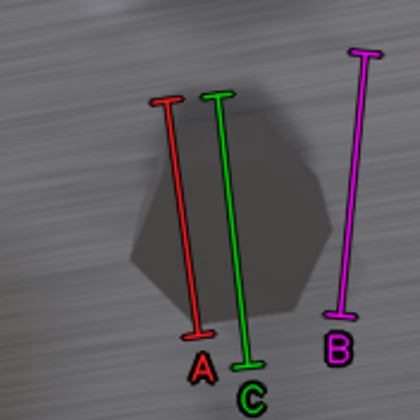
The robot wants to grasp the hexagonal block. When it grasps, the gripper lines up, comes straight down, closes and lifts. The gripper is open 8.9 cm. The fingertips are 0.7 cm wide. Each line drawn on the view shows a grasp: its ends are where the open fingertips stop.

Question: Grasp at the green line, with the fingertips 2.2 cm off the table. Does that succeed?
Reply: Yes.
